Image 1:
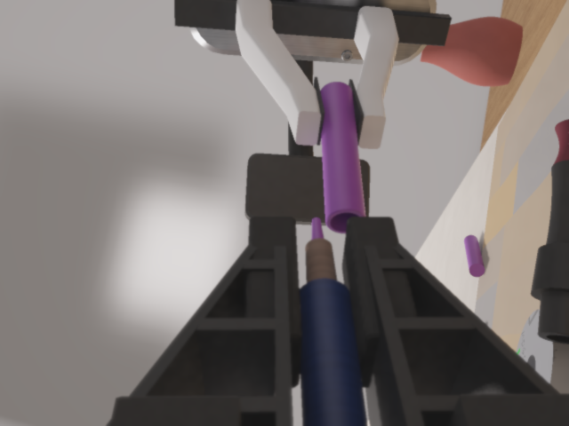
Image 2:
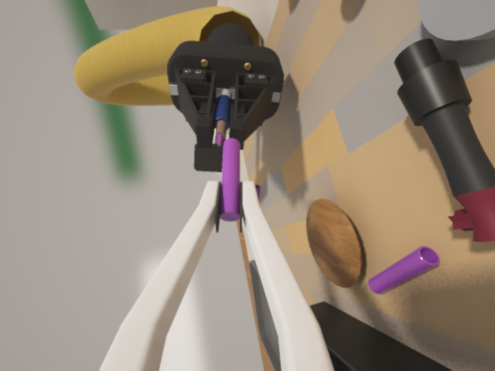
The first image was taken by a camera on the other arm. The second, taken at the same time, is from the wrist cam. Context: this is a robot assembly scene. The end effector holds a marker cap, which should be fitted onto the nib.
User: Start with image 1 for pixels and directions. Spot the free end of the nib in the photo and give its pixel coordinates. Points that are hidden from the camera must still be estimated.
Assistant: (316, 220)
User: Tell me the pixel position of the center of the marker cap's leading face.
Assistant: (345, 222)
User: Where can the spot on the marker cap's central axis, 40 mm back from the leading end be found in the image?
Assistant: (337, 113)
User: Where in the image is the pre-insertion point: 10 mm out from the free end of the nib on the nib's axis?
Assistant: (313, 193)
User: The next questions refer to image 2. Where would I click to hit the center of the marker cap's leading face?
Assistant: (231, 144)
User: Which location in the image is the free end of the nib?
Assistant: (219, 144)
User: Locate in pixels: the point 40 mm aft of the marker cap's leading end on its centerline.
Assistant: (230, 201)
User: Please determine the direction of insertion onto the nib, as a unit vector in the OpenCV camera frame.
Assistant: [-0.01, -0.73, 0.68]
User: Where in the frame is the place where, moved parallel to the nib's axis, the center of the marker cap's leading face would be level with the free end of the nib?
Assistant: (231, 141)
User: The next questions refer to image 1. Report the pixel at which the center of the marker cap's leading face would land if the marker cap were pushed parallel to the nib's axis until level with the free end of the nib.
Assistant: (346, 228)
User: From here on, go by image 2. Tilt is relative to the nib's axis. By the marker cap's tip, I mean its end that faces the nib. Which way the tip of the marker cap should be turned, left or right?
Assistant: It should be turned to the right.
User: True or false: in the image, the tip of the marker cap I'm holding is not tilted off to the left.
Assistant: False
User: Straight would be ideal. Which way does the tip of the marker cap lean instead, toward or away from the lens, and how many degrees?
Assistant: Toward the lens, 9°
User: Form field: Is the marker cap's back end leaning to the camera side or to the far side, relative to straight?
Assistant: The back end leans 9° to the far side.
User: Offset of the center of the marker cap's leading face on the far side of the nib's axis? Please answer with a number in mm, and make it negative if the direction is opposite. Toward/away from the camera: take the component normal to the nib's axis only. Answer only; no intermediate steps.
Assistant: -3.1
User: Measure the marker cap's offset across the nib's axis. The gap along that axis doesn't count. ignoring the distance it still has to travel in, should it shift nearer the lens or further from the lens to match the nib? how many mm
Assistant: further from the lens, 3.1 mm
